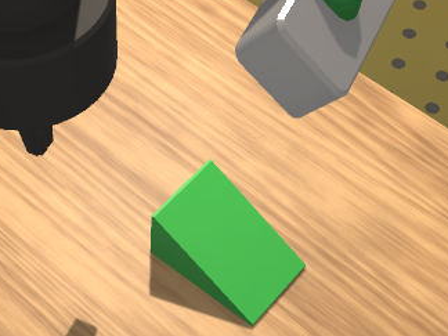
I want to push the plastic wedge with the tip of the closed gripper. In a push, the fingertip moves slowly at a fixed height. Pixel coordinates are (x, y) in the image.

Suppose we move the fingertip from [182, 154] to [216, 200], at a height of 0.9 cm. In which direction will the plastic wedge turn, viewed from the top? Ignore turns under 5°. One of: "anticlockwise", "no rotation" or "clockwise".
clockwise
